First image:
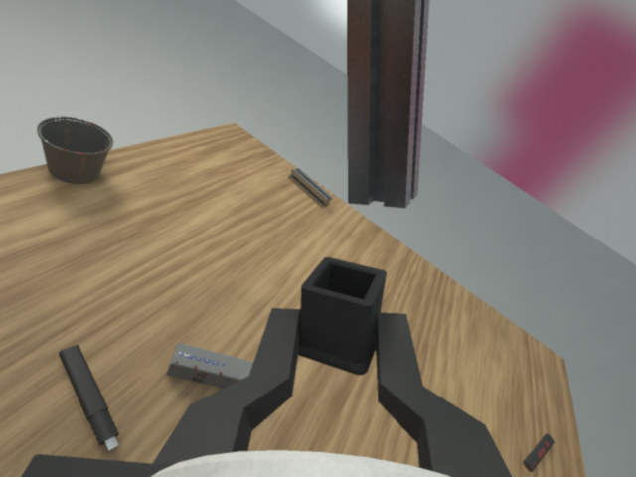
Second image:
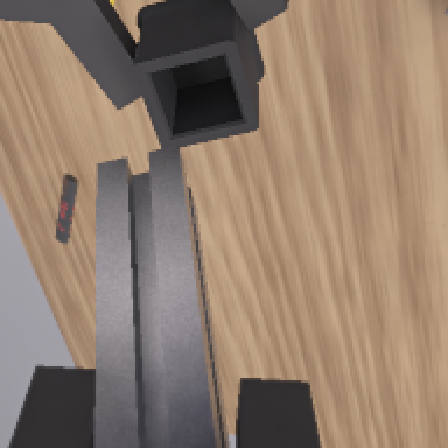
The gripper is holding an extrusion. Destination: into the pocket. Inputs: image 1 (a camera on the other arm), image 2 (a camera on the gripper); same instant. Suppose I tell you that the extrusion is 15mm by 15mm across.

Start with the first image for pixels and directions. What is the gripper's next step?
Swing the extrusion's tail end 6° to the right and 5° toward the viewer, pivoting on its tip. Turn it 4° anticlockwise, as seen from its tail end. Move the extrusion 8.0 mm to the left and 1.5 mm away from the viewer. Then guide it straight in.

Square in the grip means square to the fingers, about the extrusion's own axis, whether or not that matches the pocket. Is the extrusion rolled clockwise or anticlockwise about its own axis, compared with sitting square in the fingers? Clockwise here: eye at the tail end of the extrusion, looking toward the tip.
Anticlockwise

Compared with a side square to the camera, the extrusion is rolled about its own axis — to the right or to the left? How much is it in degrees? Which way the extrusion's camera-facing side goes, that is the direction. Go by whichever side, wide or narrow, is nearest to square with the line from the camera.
Left, 15°

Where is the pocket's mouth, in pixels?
(345, 278)

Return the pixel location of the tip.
(384, 198)

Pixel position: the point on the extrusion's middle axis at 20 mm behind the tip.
(386, 120)

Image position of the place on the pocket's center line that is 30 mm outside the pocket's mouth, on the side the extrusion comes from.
(355, 184)

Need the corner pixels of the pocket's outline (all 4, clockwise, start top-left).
(330, 262), (376, 273), (363, 298), (313, 285)

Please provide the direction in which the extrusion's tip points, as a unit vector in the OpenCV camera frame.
[0.03, 0.94, 0.34]

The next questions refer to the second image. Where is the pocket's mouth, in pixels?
(196, 98)

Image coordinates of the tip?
(147, 186)

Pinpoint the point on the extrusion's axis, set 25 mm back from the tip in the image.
(154, 282)

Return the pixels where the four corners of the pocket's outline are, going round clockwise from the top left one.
(149, 74), (223, 56), (243, 121), (171, 137)

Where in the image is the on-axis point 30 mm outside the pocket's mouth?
(189, 185)

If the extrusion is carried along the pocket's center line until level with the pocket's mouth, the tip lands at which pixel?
(159, 108)

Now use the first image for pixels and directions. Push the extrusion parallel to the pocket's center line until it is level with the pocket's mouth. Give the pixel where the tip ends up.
(371, 285)

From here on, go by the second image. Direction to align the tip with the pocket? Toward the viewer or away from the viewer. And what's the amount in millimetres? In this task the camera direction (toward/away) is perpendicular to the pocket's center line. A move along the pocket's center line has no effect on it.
Toward, 3.4 mm

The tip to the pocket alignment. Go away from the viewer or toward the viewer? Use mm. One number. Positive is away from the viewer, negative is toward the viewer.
-3.4
